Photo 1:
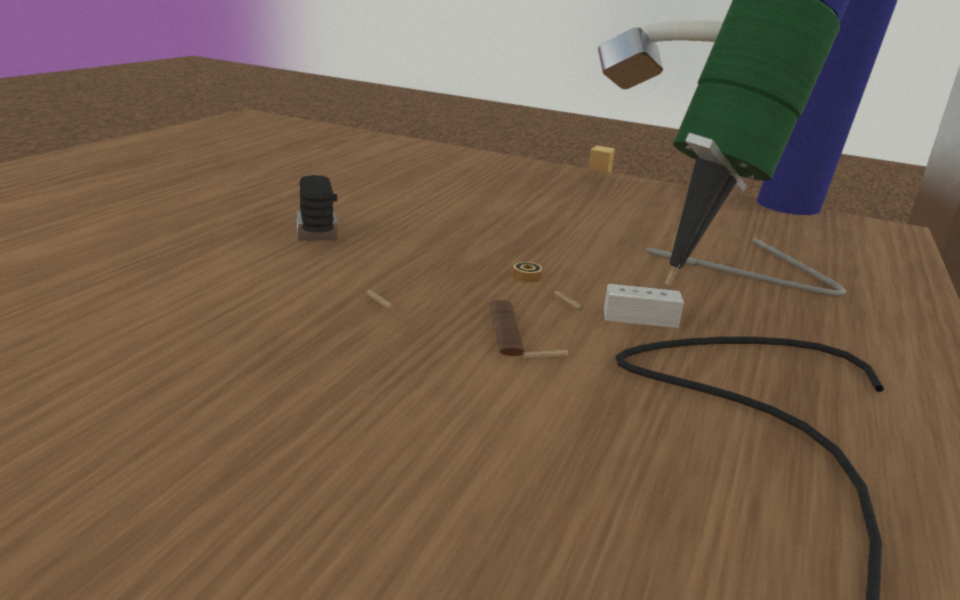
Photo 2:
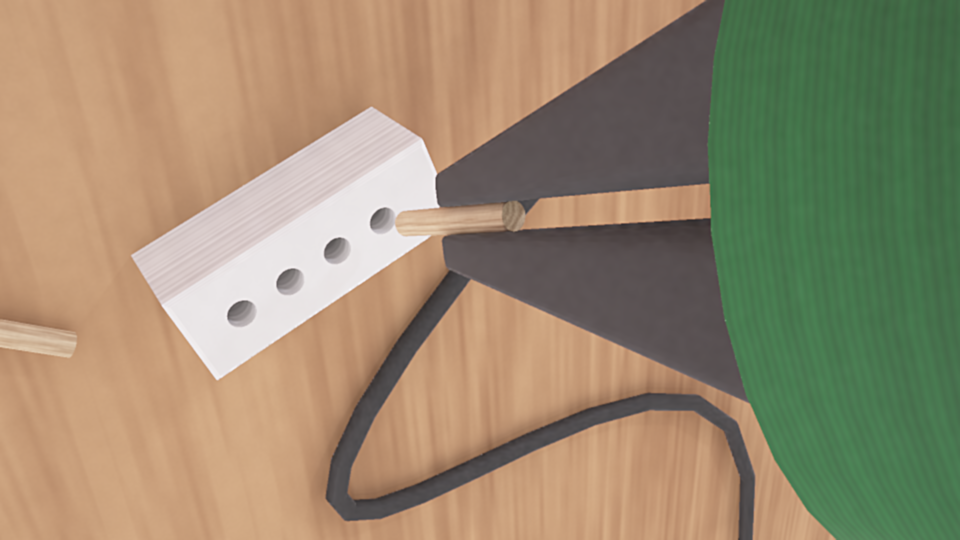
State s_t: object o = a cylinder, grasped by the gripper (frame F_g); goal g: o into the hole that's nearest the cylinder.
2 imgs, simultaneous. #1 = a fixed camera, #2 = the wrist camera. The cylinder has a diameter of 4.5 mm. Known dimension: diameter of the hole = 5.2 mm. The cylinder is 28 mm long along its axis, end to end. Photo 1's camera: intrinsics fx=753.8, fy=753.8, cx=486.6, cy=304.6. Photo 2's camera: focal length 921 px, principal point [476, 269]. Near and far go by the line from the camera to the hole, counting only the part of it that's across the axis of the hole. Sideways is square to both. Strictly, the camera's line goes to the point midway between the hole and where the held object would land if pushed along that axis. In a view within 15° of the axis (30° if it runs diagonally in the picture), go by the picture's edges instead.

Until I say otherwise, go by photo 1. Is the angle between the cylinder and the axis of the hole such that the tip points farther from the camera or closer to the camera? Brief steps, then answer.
Tip at [667, 284]
10 mm back along its center line: [673, 271]
If it were straight, that would be at [670, 271]
The difference has a component of 1.8 px farther from the camera
At about 0.51 px/mm, that's 1.8 / 0.51 = 3.5 mm
Its tail end leans asin(3.5 / 10) = 20° that way, so its tip points closer to the camera
So: Closer
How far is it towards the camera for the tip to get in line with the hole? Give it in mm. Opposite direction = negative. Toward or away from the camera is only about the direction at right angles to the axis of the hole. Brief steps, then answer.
Photo 1: tip at [667, 284], hole at [663, 293]
Photo 2: tip at [406, 223], hole at [382, 220]
Let g be the gap along the axis, d the offset away from photo 1's camera, and s the offset to the right in photo 1
s ≈ 1.4 mm
In photo 1 it looks 7.0 mm out along the axis: 0.93 g + 0.38 d = 7.0
In photo 2 it looks 3.3 mm out along the axis: 0.58 g - 0.69 d + 0.43 s = 3.3
Solving: g = 6.8 mm, d = 1.8 mm
So: 1.8
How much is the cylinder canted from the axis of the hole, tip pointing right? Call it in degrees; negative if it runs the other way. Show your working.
Tip at [667, 284]
10 mm back along its center line: [673, 271]
If it were straight, that would be at [670, 271]
The difference has a component of 3.2 px right
At about 1.48 px/mm, that's 3.2 / 1.48 = 2.2 mm
Its tail end leans asin(2.2 / 10) = 13° that way, so its tip points left
So: -13
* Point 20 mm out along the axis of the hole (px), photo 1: [668, 267]
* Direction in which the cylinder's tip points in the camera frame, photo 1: [-0.37, 0.92, 0.12]
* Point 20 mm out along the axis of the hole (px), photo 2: [439, 267]
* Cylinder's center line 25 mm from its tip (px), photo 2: [498, 216]
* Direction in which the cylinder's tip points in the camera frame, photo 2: [-0.61, 0.00, 0.79]
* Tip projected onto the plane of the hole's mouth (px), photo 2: [387, 208]
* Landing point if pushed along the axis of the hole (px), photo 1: [665, 293]
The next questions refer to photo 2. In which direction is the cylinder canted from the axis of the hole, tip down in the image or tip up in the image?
Down
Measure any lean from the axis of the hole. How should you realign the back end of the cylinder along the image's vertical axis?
Tilt it down
